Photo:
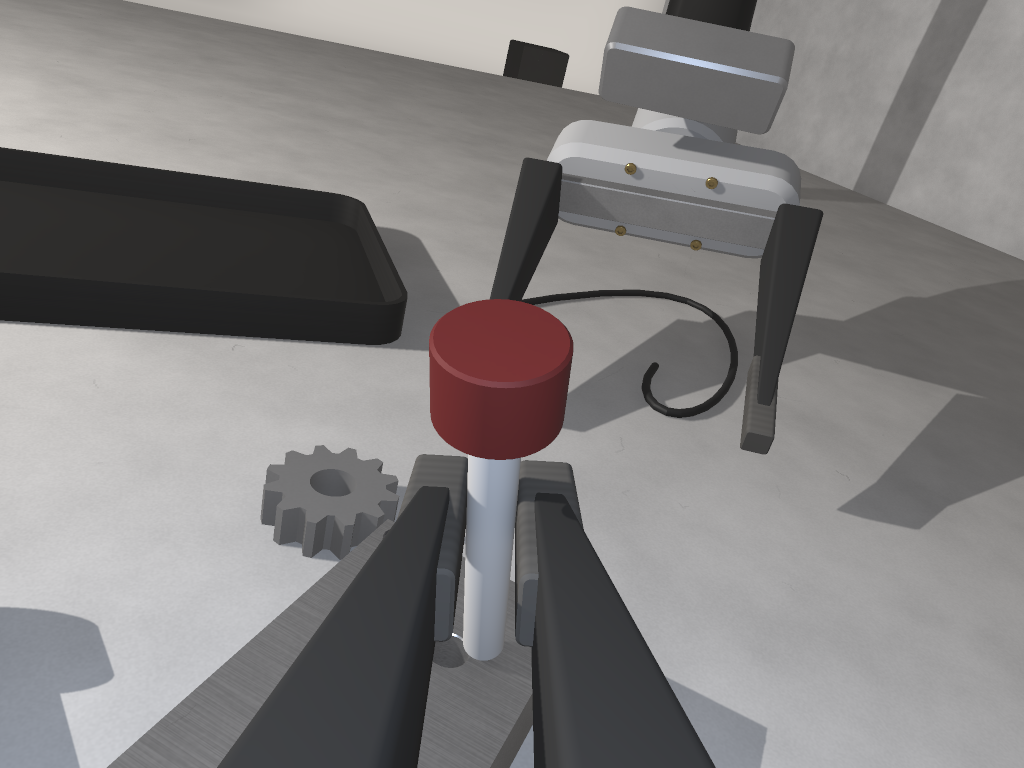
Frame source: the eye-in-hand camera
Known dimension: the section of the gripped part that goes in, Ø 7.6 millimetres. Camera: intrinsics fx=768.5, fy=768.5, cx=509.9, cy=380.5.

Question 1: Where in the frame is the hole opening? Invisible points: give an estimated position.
[448, 649]

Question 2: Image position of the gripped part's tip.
[483, 641]

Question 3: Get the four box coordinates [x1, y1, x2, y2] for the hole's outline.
[427, 633, 469, 666]

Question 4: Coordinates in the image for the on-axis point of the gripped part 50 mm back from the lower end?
[495, 450]

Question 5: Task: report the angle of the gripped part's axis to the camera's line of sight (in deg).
31.1°

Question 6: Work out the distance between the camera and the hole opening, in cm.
15.0 cm

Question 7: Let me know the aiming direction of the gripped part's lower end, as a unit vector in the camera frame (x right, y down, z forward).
[-0.06, 0.76, 0.64]

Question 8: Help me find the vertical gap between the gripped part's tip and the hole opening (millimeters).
2.5 mm

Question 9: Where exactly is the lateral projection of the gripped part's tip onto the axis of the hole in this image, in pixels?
[450, 640]

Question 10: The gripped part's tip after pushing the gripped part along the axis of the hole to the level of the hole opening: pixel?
[480, 651]

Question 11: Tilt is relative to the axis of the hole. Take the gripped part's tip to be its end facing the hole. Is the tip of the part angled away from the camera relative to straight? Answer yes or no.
yes

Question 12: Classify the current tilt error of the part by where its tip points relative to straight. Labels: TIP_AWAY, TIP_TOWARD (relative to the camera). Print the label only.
TIP_AWAY

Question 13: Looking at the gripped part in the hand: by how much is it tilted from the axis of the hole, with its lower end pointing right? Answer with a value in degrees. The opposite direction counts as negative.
7.1

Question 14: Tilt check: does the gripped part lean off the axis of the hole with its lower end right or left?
right

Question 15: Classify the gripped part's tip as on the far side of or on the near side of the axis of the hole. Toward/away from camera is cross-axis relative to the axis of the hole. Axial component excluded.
far side

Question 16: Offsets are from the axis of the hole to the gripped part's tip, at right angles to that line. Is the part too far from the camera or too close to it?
Too far from the camera, by 1.8 mm.
